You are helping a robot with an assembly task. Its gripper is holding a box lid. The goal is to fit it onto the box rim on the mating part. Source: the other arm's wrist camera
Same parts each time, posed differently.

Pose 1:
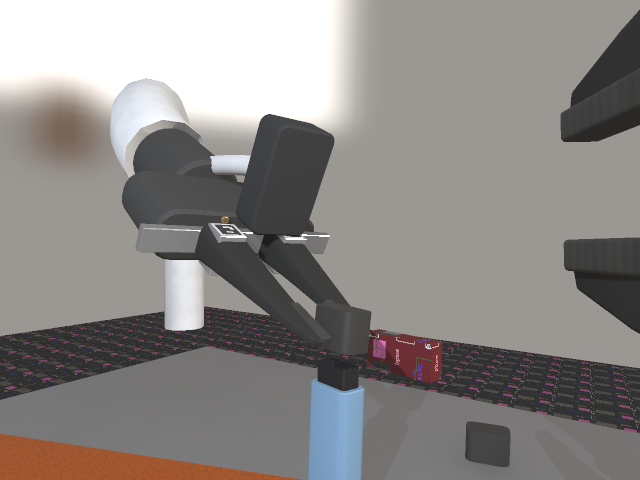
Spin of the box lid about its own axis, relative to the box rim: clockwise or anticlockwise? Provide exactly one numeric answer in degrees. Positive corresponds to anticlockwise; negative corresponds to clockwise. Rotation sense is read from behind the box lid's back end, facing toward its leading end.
0
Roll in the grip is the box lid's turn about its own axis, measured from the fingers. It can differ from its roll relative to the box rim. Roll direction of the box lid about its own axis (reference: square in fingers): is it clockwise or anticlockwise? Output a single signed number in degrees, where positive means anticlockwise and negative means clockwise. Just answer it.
0
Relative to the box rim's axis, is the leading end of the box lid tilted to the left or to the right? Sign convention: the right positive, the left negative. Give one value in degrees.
-4
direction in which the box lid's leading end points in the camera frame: [-0.10, 0.99, 0.00]

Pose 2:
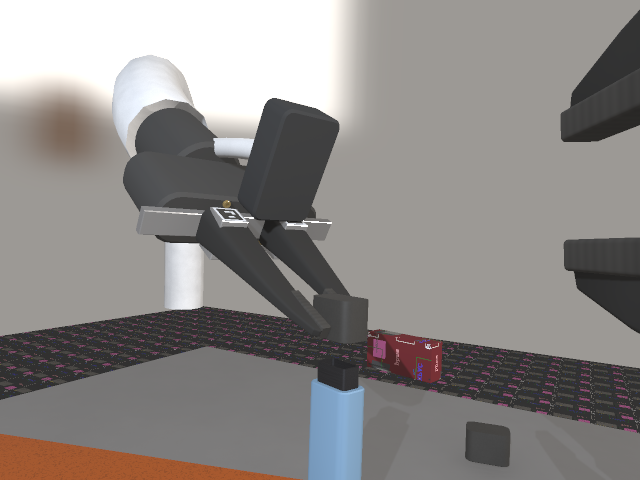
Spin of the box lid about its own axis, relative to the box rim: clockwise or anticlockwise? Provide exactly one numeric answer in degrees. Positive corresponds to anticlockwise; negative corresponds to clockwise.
0
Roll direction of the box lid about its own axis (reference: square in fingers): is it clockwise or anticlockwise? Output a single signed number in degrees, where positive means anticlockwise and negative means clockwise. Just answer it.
0
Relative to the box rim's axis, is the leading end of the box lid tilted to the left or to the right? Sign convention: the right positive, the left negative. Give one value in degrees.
0
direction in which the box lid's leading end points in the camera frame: [-0.04, 1.00, 0.00]

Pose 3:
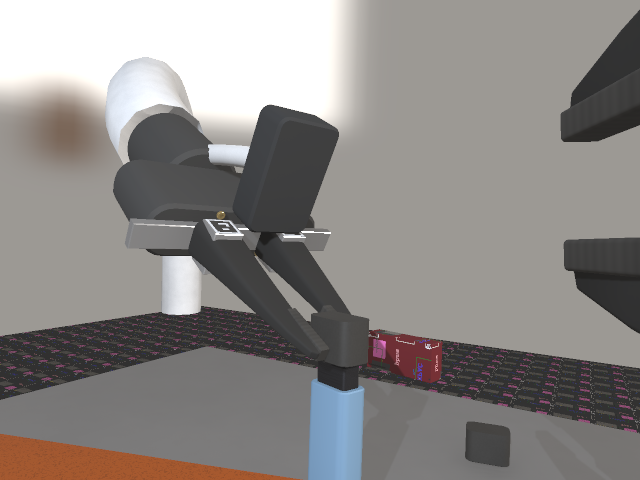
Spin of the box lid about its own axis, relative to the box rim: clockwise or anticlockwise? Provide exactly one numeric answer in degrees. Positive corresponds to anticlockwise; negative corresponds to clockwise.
0
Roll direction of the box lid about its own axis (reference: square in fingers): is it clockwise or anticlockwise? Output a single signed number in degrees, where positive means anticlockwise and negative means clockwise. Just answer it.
0
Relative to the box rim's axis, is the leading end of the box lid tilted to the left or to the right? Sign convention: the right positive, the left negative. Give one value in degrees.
0
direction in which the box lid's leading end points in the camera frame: [-0.04, 1.00, 0.00]
